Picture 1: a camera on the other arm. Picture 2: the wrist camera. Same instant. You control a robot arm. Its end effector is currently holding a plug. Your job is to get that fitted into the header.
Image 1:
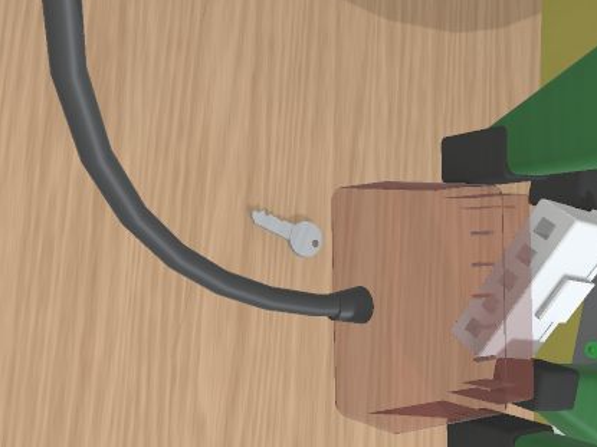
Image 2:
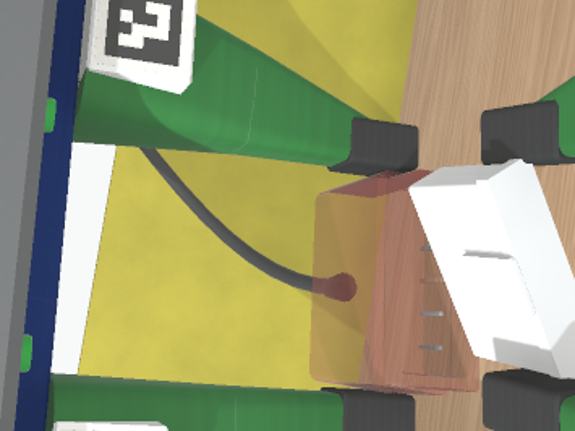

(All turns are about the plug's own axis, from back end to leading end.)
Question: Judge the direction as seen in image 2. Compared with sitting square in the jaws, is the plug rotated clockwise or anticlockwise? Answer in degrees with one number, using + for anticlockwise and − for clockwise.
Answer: 26
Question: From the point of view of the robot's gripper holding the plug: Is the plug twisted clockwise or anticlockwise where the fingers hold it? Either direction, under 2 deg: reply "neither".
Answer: anticlockwise
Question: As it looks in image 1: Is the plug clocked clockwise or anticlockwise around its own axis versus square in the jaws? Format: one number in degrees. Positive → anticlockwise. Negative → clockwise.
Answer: -26
